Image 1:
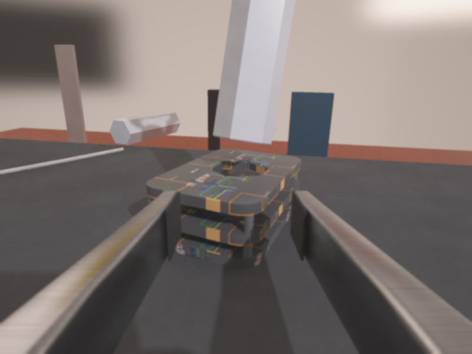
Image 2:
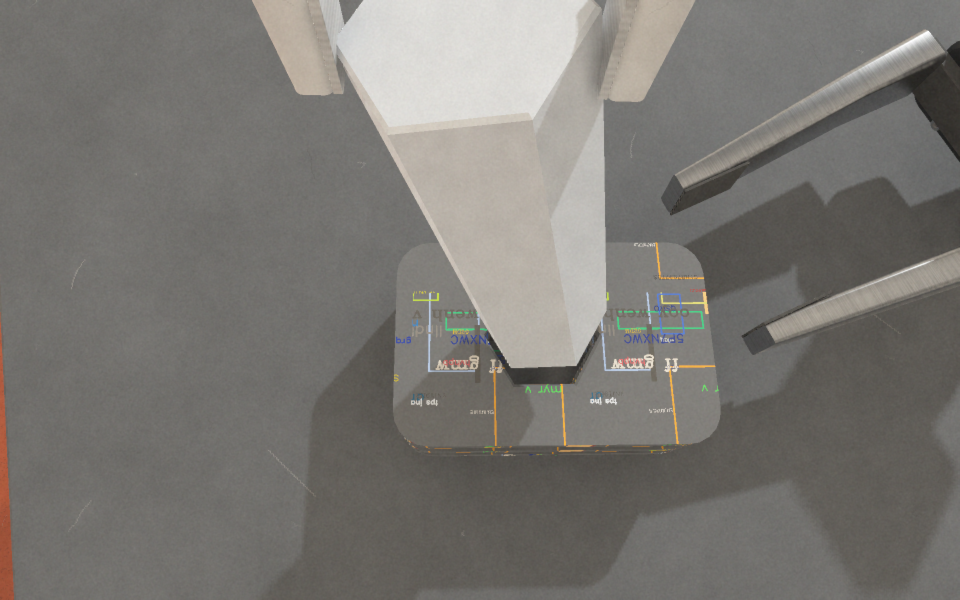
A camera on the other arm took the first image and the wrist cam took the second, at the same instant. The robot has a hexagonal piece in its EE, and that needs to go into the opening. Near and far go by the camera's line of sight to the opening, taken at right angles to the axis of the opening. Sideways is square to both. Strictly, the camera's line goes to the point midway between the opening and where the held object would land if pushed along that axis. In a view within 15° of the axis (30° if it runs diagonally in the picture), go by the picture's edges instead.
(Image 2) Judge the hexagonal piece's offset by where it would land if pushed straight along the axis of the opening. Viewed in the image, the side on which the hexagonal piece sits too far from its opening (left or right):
Left

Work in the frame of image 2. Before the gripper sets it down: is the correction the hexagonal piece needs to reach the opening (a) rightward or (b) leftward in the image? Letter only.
a

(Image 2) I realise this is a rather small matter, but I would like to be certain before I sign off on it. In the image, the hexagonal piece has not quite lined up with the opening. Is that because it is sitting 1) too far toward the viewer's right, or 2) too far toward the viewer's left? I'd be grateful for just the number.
2

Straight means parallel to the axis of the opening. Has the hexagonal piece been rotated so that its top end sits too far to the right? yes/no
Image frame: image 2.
no

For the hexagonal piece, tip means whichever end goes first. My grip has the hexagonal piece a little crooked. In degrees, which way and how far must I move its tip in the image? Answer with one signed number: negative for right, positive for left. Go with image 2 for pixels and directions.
12.1°
